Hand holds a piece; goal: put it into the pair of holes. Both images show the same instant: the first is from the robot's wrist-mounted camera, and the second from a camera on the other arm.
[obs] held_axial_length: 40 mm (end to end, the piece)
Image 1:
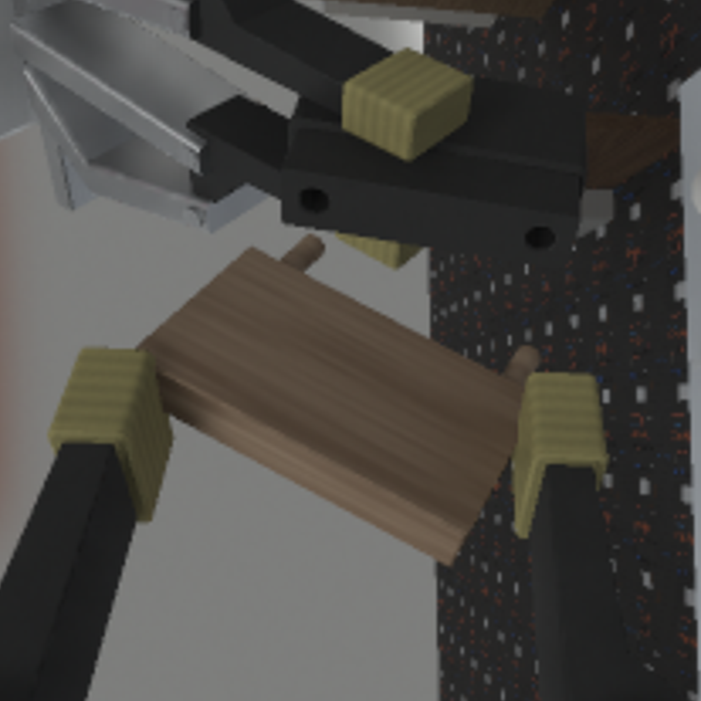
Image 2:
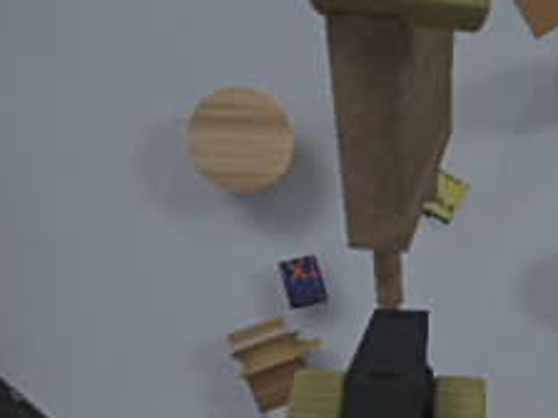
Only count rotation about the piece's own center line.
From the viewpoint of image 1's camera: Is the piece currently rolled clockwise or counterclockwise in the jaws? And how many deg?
Clockwise, 11.2 deg
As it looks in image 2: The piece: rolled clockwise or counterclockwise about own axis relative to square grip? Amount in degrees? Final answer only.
Clockwise, 11.2 deg
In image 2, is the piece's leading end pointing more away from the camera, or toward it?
Away
